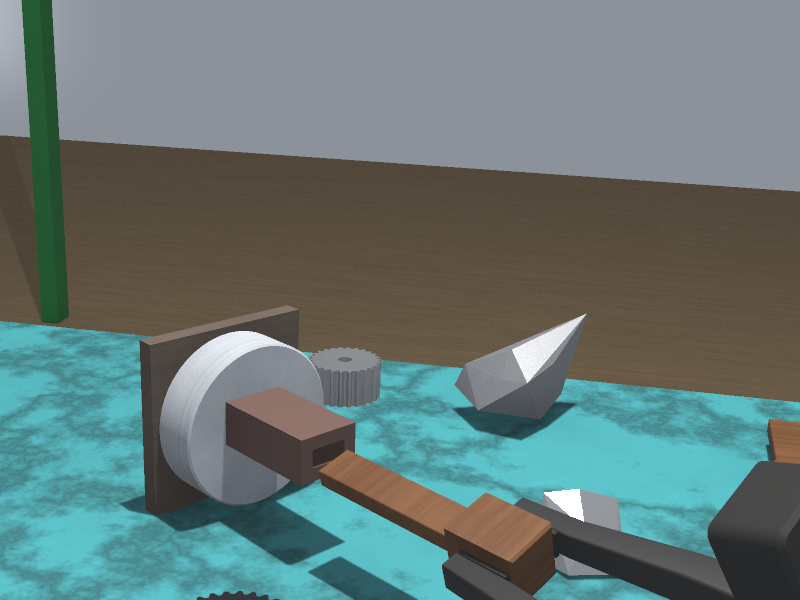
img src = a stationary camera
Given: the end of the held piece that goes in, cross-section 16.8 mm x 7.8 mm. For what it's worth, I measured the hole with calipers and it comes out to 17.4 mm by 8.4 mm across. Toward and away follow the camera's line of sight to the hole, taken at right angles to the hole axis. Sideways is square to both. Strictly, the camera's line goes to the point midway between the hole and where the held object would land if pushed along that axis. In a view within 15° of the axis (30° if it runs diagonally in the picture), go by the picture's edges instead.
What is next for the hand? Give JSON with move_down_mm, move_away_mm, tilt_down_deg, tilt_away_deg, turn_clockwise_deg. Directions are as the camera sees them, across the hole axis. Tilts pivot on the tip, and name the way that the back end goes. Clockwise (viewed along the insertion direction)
{"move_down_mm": -3.8, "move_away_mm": 1.7, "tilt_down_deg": 0, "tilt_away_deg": -2, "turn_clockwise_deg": 16}

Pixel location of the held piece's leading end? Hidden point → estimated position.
(335, 467)

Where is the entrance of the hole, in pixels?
(328, 453)

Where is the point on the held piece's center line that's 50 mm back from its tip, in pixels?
(425, 513)

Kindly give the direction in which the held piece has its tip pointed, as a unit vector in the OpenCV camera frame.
[-0.72, -0.25, 0.65]

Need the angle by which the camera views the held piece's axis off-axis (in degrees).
50°

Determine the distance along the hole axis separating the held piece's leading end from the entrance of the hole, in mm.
8.3 mm

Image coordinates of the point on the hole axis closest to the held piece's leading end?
(342, 460)

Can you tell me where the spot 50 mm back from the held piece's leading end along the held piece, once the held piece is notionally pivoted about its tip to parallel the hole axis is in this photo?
(422, 512)

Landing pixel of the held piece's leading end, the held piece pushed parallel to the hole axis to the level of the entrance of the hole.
(321, 460)
